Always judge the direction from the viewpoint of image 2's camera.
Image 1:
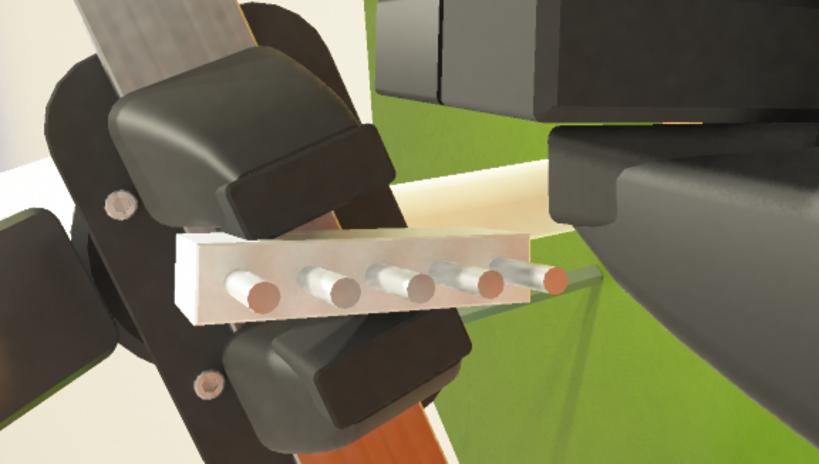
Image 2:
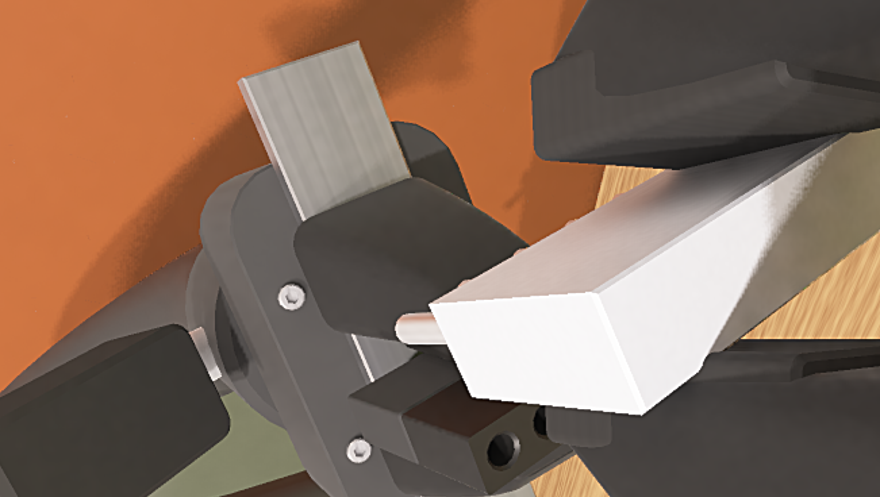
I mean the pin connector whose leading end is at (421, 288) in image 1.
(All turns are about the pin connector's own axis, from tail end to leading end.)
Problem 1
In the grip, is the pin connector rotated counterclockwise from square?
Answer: Yes
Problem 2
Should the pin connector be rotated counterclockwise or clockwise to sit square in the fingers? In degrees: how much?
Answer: 25 deg clockwise
